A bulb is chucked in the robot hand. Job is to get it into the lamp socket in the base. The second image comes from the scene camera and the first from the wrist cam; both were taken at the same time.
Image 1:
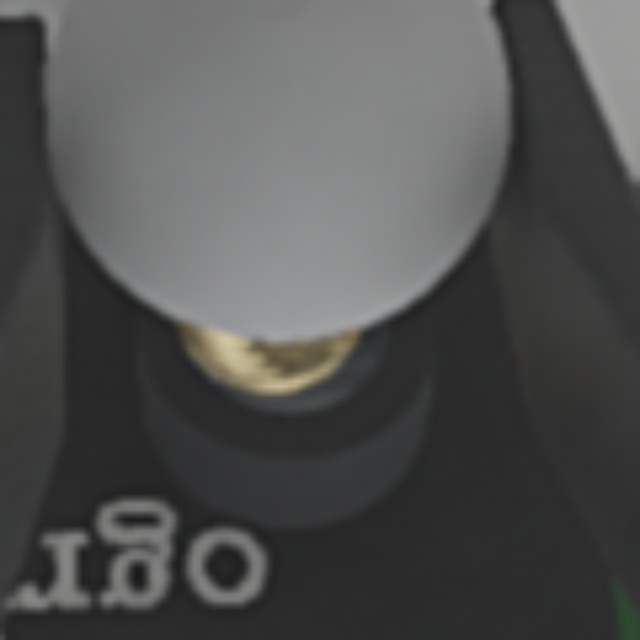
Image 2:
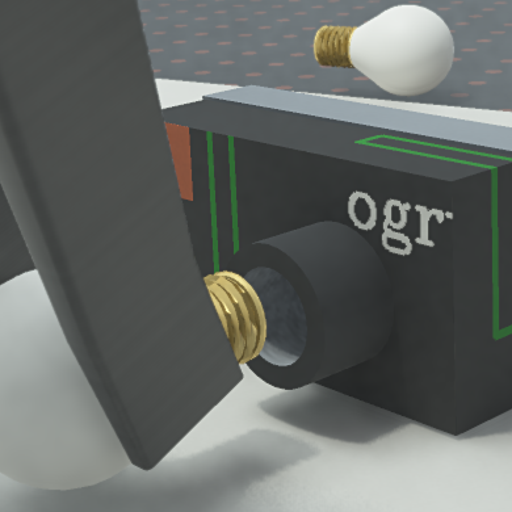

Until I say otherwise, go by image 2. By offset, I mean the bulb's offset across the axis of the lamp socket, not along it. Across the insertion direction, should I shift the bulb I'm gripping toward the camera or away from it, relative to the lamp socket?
I should shift it away from the camera.
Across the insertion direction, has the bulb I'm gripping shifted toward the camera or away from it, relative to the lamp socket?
It has shifted toward the camera.
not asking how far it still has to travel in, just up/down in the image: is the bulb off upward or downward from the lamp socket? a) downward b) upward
b
